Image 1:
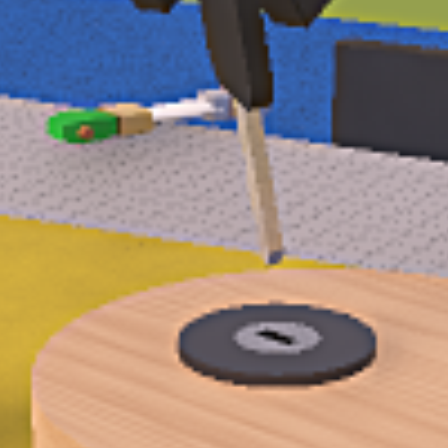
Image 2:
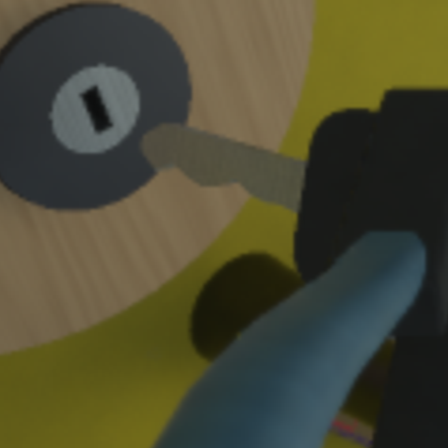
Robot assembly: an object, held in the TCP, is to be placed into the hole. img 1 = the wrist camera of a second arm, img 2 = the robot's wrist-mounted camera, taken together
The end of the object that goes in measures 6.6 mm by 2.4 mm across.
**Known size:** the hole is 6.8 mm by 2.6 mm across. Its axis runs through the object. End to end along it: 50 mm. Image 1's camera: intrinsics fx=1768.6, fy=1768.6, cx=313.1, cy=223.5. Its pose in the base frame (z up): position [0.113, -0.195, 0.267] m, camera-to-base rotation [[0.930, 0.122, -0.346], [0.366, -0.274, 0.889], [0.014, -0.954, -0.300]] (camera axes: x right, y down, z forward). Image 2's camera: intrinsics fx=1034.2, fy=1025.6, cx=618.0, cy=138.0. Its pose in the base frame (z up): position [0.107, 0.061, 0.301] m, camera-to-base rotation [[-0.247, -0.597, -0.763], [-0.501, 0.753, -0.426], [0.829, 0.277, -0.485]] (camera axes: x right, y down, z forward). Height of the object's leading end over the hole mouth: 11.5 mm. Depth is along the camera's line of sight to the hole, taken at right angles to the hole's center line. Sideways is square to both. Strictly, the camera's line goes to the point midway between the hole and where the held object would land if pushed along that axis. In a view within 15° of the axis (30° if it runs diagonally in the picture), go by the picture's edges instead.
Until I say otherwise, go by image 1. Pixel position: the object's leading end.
(273, 261)

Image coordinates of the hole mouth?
(277, 337)

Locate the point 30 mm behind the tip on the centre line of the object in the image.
(239, 69)

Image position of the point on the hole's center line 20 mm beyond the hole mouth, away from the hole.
(278, 209)

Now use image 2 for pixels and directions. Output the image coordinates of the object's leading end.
(148, 141)

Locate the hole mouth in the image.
(96, 110)

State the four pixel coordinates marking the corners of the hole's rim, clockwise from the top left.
(79, 93), (96, 84), (113, 126), (96, 135)

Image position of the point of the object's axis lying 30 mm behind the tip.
(335, 199)

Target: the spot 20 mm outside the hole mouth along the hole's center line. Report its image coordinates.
(188, 150)

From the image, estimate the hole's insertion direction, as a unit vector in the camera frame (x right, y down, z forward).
[-0.83, -0.28, 0.49]

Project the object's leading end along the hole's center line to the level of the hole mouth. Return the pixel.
(97, 118)

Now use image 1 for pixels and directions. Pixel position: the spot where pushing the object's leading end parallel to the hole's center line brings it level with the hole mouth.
(272, 334)

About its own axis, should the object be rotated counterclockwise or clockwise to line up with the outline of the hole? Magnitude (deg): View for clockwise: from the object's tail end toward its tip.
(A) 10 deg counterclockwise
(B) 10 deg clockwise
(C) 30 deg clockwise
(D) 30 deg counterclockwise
D

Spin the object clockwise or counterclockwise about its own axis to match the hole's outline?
counterclockwise

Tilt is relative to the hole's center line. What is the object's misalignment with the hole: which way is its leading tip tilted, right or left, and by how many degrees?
Right, 9 degrees

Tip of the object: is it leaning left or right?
Right.

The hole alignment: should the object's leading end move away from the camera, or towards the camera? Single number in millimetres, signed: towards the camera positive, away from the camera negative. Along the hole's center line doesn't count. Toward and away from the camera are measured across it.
1

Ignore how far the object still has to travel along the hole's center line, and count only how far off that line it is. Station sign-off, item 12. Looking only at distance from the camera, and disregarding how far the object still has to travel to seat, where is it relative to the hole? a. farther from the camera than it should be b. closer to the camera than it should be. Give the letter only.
a

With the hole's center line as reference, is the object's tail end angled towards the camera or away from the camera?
towards

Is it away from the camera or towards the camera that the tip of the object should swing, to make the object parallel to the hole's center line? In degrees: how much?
towards, 5 deg

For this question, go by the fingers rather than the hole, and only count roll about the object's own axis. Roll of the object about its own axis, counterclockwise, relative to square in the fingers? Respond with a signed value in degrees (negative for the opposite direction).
-30
